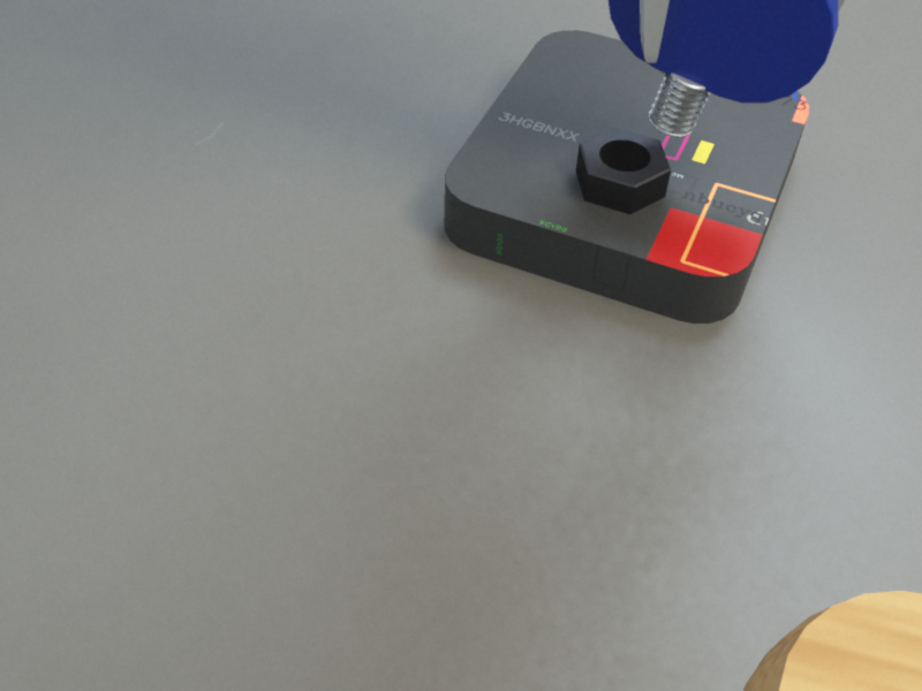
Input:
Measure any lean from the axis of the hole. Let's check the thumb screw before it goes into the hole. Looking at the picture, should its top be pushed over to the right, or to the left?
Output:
Left

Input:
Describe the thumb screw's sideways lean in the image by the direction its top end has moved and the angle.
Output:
Right, 10.6°

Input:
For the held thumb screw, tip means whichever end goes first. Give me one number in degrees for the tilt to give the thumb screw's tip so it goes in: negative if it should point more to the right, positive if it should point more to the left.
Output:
-10.6°

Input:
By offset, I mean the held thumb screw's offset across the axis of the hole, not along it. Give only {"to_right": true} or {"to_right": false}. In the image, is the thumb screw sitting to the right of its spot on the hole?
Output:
{"to_right": true}

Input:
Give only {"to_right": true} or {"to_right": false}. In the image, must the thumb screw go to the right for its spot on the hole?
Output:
{"to_right": false}

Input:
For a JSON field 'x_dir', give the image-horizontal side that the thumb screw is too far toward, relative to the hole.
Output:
right

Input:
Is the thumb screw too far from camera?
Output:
Yes

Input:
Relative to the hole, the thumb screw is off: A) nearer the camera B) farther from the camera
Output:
B
